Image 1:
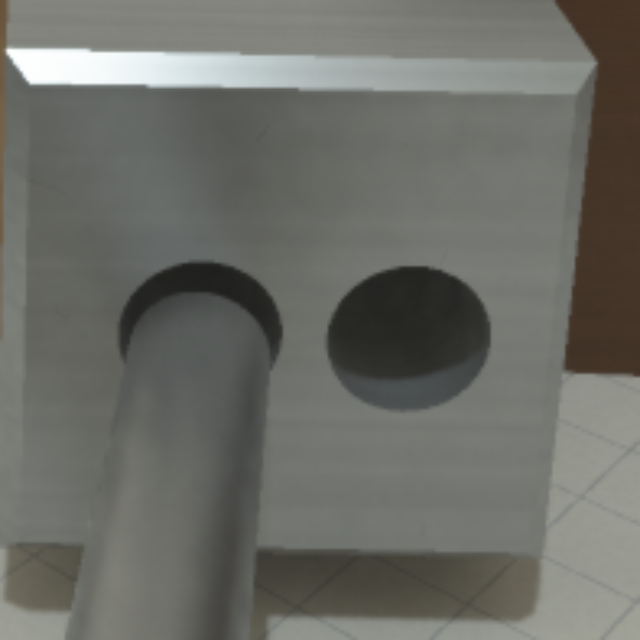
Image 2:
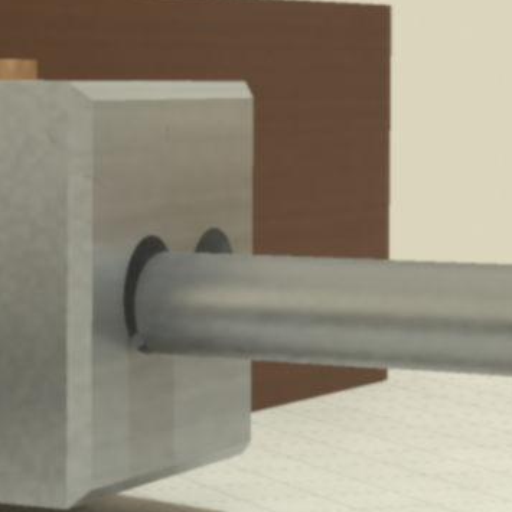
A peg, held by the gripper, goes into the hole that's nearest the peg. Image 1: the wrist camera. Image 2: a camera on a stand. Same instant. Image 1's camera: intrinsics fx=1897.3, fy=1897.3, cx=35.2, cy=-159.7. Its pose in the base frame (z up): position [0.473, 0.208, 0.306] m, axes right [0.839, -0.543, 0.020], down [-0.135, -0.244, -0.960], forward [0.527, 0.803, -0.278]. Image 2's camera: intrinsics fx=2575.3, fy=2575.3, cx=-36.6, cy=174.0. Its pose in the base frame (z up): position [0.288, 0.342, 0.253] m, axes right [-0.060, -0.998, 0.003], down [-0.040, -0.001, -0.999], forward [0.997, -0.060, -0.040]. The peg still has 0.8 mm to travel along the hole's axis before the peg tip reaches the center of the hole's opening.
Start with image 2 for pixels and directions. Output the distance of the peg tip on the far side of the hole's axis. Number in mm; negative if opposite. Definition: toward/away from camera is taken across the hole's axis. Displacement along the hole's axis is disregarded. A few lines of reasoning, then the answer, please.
Image 2: tip at (157, 302), hole at (150, 294)
Image 1: tip at (200, 350), hole at (200, 335)
Let g be the gap along the axis, d the offset away from image 2's camera, and s the offset downward in image 2
s ≈ 0.8 mm
In image 2 it looks 0.8 mm out along the axis: 0.9 g + 0.43 d = 0.8
In image 1 it looks -0.1 mm across the axis (right is positive): 0.96 d - 0.27 s = -0.1
Solving: g = 0.8 mm, d = 0.1 mm
Final answer: 0.1
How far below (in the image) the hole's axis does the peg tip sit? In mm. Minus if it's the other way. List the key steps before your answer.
Tip at (157, 302), hole at (150, 294)
Gap along the axis ≈ 0.8 mm
Pushed straight in, it lands at (149, 302)
Its miss has a component of 7.5 px down in the image
Scale that way ≈ 9.62 px/mm
Offset = 7.5 / 9.62 = 0.8 mm
Final answer: 0.8
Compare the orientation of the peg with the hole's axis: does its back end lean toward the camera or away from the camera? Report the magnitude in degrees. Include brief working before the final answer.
If it were straight, the peg would be seen about 65° from end-on
It's seen about 56° from end-on
Its back end leans 65 - 56 = 9° toward the camera, so its tip points away from the camera
Final answer: Toward, 9°
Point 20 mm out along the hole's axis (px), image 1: (223, 496)
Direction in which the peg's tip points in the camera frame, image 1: [0.16, -0.26, 0.95]
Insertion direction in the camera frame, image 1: [0.01, -0.28, 0.96]
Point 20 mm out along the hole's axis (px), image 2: (330, 303)
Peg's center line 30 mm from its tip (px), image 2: (414, 315)
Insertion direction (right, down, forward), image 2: [-0.87, -0.02, 0.50]
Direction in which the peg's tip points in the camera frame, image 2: [-0.78, -0.01, 0.62]
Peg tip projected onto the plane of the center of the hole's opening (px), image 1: (199, 344)
